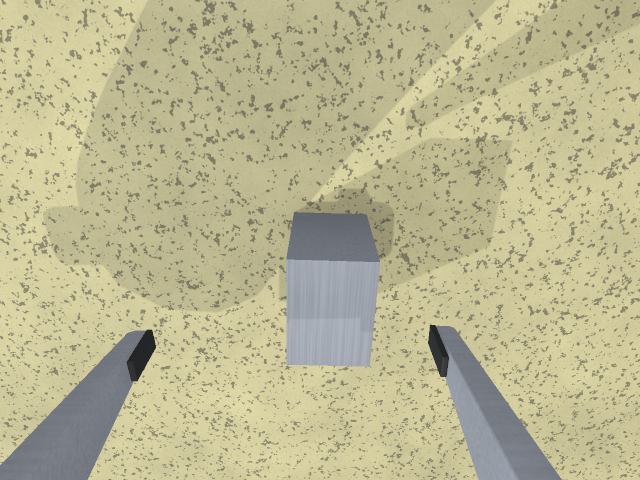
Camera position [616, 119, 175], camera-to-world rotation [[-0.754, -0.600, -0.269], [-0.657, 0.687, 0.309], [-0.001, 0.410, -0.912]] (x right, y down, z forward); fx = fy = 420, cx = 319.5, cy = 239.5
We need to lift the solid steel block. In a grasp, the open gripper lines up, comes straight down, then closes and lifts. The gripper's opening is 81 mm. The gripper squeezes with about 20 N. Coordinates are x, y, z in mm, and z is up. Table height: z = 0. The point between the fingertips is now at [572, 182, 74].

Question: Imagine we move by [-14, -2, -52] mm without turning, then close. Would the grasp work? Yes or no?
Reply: Yes

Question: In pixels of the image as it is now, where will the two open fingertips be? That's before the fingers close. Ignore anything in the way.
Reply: [231, 275] and [426, 272]

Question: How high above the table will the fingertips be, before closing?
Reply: 21 mm
